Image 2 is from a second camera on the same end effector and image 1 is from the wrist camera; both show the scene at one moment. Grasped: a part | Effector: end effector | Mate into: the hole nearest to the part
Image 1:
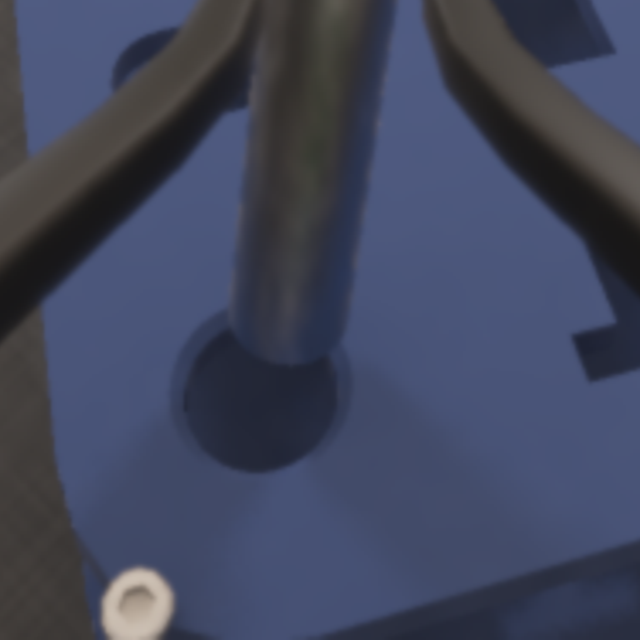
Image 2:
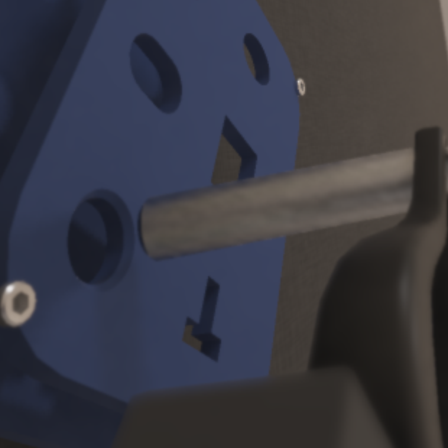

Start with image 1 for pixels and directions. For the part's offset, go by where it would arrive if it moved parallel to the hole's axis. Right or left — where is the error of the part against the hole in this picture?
Right
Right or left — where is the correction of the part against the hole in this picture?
Left
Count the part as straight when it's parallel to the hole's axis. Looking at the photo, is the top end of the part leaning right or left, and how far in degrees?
Right, 7°
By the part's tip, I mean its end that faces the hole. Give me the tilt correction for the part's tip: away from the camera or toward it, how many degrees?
Away from the camera, 9°
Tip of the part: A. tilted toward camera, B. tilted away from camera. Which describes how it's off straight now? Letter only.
A
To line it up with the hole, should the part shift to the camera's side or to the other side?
the camera's side
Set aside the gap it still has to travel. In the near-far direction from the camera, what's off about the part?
It's too far from the camera.
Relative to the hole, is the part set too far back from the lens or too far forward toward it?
Too far back from the lens, 2.9 mm.
